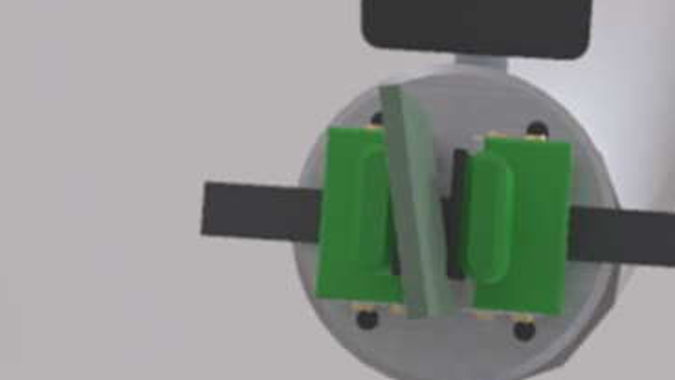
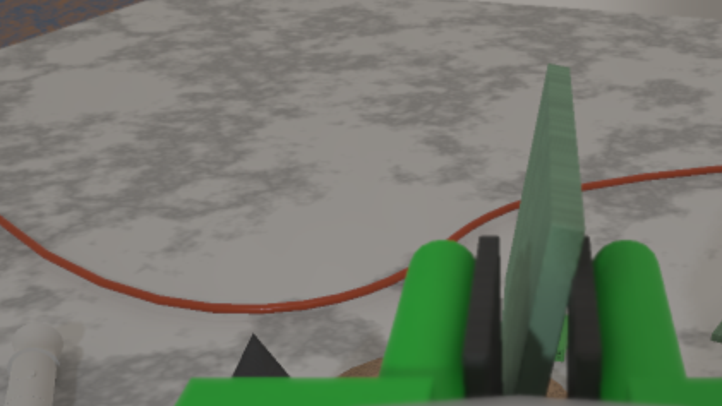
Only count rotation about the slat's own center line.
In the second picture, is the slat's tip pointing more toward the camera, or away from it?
away
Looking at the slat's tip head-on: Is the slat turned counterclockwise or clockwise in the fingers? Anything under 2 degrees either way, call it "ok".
counterclockwise
